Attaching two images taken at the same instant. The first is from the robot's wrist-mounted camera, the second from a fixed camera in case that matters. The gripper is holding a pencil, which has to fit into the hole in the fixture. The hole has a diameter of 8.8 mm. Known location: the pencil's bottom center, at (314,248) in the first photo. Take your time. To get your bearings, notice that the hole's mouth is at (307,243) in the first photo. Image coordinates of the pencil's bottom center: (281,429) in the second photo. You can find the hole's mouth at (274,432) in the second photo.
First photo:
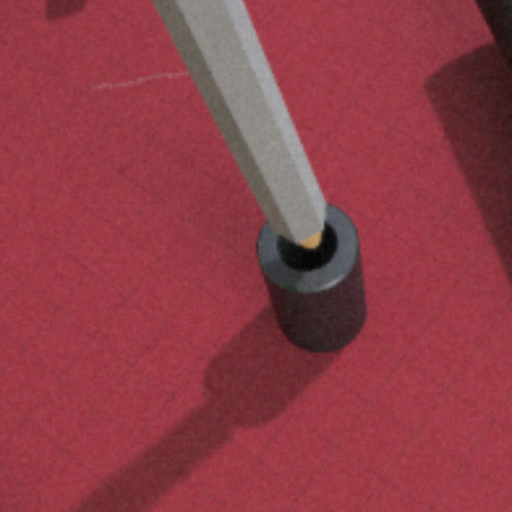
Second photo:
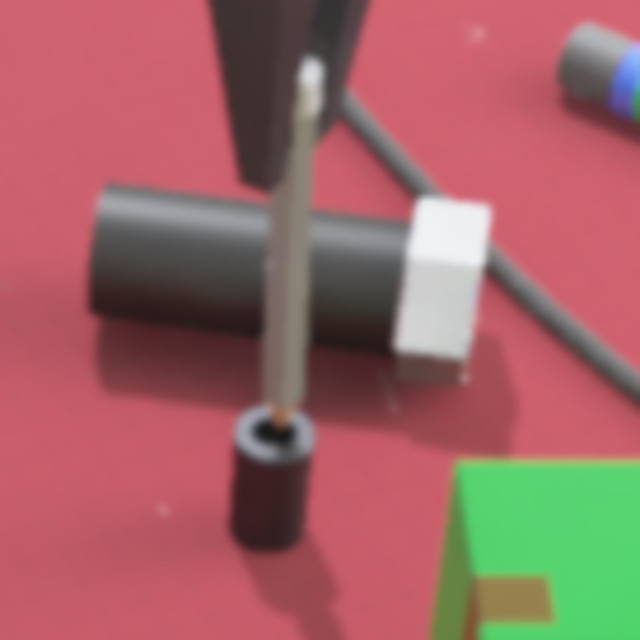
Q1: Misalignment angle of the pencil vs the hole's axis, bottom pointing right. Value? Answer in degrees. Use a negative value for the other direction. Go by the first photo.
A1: 7
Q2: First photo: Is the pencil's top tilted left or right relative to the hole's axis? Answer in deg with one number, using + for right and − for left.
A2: -7
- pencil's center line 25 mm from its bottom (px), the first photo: (272,159)
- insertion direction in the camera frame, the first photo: [0.00, 0.46, 0.89]
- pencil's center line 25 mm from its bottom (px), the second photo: (285,334)
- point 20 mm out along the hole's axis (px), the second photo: (281,347)
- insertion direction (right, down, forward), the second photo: [0.00, 0.70, 0.72]
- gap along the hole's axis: 0.2 mm
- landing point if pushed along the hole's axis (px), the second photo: (281,430)
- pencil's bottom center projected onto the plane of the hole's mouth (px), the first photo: (314,248)
